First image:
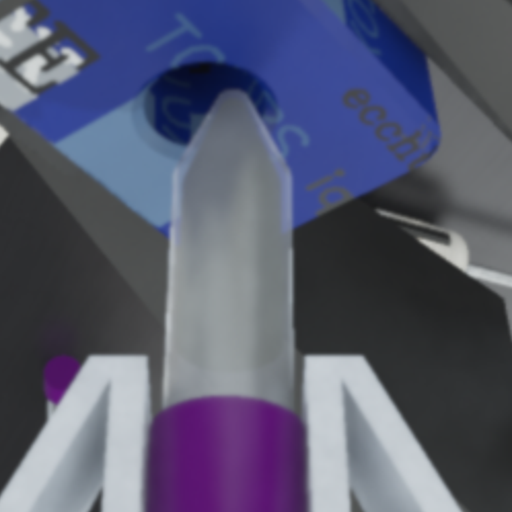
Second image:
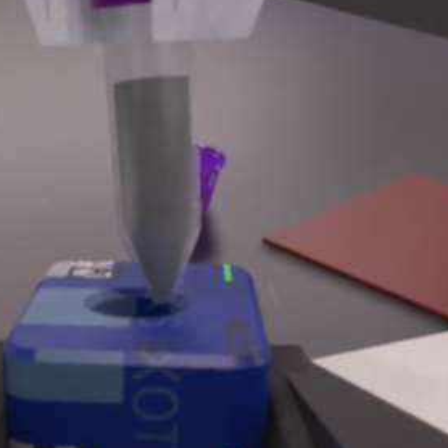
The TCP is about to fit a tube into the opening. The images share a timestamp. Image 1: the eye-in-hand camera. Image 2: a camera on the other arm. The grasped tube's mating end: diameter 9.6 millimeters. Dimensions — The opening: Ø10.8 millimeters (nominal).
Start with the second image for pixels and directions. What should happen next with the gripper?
Tilt the tube's back end 5° right, pivoting on its leading end. Shift the tube 3.2 mm left. Then push it straight in.
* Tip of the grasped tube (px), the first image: (233, 98)
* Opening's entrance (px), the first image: (205, 114)
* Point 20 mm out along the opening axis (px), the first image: (211, 296)
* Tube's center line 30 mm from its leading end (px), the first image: (228, 407)
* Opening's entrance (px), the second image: (136, 302)
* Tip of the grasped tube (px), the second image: (163, 300)
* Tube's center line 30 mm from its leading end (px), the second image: (147, 25)
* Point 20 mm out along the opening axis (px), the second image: (140, 127)
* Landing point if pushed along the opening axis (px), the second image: (163, 302)
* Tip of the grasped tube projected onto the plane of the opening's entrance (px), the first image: (233, 96)
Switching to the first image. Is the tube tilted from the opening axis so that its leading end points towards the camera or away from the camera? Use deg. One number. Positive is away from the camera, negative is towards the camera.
-4
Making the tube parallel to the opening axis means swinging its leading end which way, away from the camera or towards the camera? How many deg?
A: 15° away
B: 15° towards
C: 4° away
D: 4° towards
C
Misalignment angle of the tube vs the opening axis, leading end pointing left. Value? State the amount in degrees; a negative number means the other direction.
-3
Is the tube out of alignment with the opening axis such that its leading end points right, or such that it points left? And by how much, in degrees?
Right, 3°
